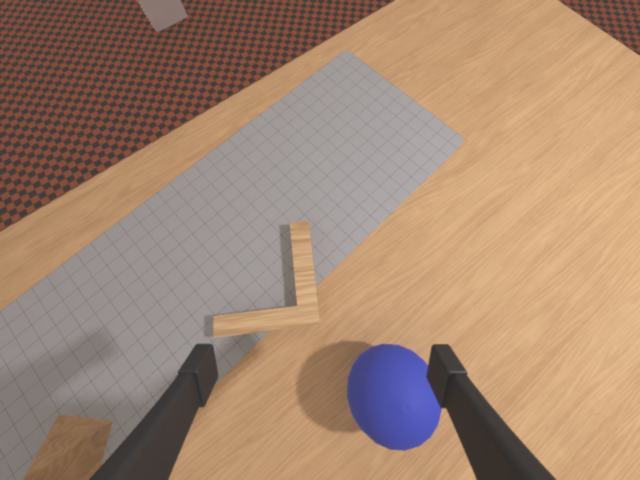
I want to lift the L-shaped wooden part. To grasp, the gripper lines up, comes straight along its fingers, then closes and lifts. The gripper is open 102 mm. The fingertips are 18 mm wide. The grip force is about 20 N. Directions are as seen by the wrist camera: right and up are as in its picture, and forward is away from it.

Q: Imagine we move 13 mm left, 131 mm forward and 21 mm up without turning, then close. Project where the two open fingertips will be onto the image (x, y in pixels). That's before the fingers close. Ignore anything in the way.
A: (256, 276) and (359, 276)

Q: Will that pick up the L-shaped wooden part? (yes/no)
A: yes

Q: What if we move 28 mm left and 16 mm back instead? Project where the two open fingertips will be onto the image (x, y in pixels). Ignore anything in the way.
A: (135, 378) and (377, 378)

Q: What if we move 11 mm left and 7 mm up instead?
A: (194, 346) and (405, 347)
